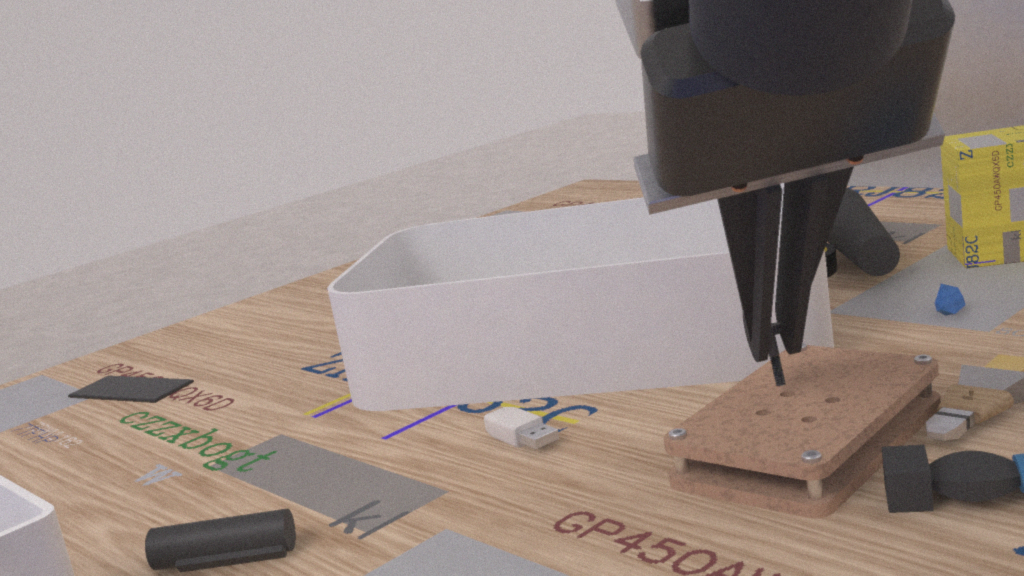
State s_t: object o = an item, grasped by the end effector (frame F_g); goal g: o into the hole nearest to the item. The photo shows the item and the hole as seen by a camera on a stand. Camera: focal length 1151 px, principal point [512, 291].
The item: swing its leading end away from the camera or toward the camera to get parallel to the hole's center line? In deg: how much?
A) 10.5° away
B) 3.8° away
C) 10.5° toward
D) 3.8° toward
A

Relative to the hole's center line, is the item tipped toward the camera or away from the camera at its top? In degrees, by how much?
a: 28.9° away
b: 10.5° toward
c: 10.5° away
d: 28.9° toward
c

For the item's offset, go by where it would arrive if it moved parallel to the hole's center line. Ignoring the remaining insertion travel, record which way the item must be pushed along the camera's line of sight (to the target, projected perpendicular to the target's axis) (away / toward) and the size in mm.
Toward, 2 mm

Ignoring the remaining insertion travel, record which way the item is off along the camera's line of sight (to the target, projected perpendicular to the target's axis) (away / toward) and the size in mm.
Away, 2 mm

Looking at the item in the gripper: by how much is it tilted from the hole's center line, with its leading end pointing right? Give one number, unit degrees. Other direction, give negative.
6.1

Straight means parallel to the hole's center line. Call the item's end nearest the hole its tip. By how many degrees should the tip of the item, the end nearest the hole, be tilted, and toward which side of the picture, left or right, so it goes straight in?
6.1° to the left
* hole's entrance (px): [787, 394]
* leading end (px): [781, 385]
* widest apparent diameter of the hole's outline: 15 px
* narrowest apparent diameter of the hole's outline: 6 px
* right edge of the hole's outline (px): [794, 393]
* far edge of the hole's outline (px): [787, 391]
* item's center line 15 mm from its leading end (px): [772, 346]
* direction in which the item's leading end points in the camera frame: [0.23, 0.97, 0.07]
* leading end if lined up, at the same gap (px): [786, 386]
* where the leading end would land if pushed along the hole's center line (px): [781, 392]
